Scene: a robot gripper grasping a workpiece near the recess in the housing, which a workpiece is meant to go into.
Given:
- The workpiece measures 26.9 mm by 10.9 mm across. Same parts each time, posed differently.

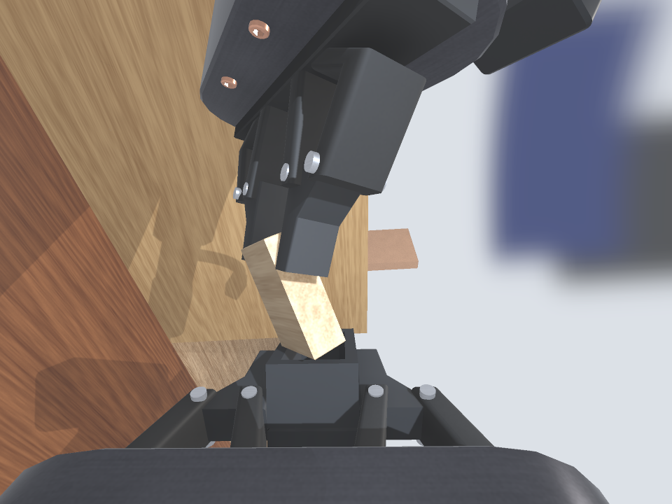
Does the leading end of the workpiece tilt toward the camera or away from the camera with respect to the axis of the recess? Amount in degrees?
Away, 4 degrees

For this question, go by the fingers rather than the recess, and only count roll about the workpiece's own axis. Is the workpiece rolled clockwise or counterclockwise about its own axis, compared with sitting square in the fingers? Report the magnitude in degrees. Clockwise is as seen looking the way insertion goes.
Counterclockwise, 2 degrees

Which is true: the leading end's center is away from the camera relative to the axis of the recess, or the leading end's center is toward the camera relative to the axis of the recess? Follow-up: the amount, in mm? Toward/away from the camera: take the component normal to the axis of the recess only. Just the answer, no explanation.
Toward, 13 mm

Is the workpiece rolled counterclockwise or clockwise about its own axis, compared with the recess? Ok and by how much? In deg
Counterclockwise, 30 degrees

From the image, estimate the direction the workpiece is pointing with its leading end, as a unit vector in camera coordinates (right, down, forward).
[0.37, 0.92, 0.09]

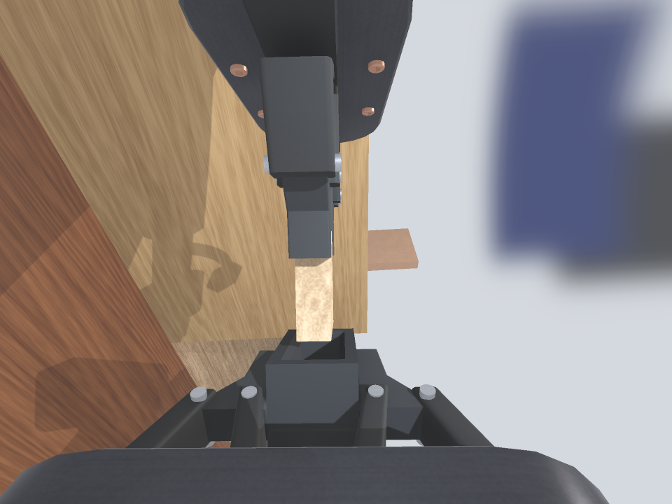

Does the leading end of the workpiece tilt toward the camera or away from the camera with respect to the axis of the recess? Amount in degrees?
0 degrees

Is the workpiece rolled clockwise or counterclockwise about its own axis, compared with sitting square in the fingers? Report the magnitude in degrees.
0 degrees

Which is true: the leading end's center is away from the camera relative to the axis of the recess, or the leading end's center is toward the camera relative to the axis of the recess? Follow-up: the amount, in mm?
0 mm

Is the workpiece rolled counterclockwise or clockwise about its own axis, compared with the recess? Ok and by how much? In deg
0 degrees

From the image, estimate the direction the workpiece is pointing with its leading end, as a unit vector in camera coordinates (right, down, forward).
[0.02, 1.00, 0.01]
